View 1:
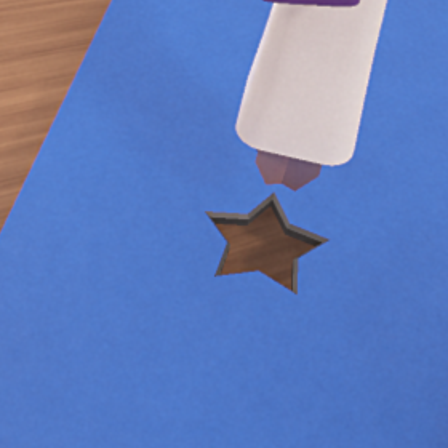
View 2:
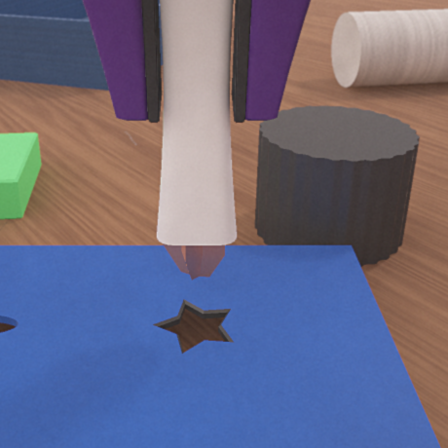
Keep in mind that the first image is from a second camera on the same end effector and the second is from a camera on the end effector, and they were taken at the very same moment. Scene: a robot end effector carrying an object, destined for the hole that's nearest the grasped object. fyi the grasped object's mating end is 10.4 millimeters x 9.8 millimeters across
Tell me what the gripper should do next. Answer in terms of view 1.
It's lined up and straight, so slide it straight in.
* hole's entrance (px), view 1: x=264, y=241
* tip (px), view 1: x=283, y=173
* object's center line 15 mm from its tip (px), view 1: x=312, y=65
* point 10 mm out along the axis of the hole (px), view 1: x=281, y=179
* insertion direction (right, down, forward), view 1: [-0.21, 0.77, 0.61]
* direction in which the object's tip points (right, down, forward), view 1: [-0.21, 0.77, 0.61]
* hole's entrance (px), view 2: x=196, y=324
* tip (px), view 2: x=196, y=271
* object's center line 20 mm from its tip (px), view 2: x=196, y=160
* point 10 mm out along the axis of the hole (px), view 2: x=196, y=276
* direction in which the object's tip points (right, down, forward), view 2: [0.00, 0.91, 0.42]
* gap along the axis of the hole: 11 mm
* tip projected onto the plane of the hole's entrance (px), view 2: x=196, y=324
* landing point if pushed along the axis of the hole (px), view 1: x=264, y=241

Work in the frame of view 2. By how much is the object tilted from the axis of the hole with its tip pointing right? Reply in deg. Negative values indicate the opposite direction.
0
